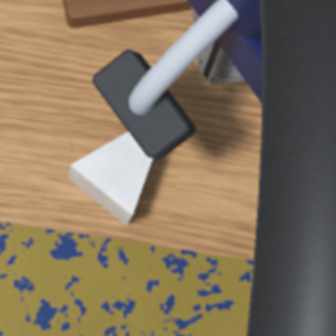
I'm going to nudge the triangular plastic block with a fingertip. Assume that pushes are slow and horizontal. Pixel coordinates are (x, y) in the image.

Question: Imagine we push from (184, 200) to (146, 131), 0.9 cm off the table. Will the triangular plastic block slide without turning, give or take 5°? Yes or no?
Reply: No
